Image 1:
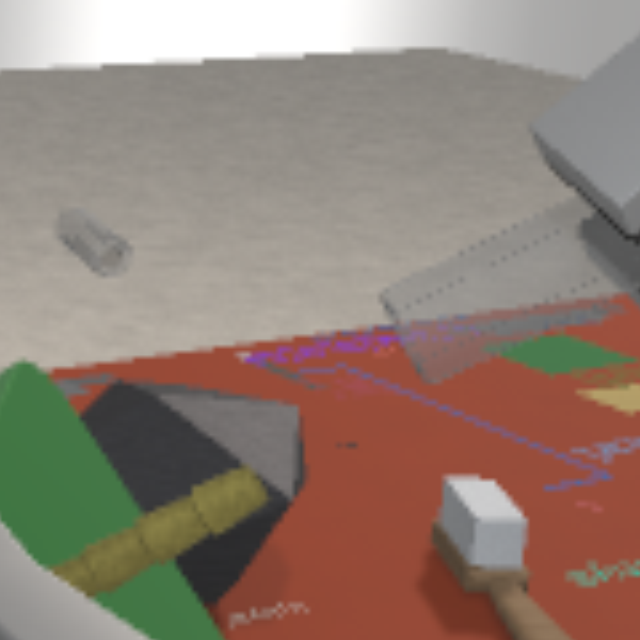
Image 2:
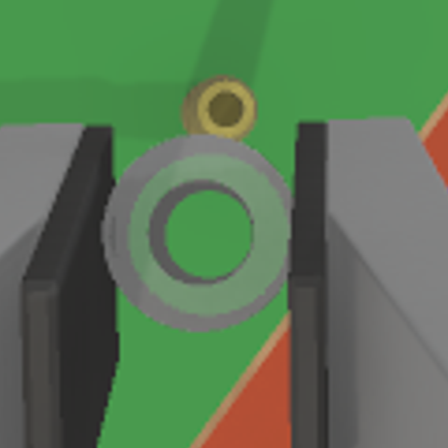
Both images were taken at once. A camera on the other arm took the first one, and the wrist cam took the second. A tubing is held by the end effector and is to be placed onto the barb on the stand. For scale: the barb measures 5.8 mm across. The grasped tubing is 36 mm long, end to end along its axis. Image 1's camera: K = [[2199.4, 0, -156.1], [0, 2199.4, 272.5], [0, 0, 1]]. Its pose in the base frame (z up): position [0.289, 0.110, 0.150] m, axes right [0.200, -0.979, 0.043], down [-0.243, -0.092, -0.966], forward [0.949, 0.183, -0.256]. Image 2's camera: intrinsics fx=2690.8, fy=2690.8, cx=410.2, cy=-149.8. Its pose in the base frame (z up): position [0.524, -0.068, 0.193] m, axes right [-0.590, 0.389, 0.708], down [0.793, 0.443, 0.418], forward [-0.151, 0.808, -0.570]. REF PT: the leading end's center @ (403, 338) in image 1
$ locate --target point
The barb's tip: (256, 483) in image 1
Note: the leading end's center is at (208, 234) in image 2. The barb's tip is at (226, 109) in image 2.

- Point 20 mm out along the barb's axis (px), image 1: (422, 392)
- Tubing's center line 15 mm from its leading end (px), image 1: (533, 276)
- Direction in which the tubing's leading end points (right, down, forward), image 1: [-0.84, 0.45, 0.29]
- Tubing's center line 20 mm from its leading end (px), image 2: (205, 233)
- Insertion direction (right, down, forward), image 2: [-0.11, 0.11, 0.99]
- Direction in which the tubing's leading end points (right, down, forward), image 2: [-0.06, 0.14, 0.99]
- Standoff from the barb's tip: 20 mm
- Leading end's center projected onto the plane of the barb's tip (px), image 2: (199, 225)
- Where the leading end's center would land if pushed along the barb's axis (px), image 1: (240, 429)

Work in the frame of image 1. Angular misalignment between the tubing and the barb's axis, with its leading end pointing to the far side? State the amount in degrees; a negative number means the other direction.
-1

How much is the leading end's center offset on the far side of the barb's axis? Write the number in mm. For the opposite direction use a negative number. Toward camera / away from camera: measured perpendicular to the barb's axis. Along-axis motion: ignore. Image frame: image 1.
+7

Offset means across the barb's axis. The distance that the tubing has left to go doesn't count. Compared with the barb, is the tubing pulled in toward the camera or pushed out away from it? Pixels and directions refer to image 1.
Pushed out

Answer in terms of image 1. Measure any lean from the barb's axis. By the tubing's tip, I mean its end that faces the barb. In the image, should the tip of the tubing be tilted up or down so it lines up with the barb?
down

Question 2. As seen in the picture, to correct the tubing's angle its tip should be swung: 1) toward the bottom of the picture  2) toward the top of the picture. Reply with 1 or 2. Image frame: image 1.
1

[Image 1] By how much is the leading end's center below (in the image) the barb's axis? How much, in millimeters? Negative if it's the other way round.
-6

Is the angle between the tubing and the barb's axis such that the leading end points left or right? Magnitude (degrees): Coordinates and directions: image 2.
3° right

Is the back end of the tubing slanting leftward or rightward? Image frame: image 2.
It slants leftward.
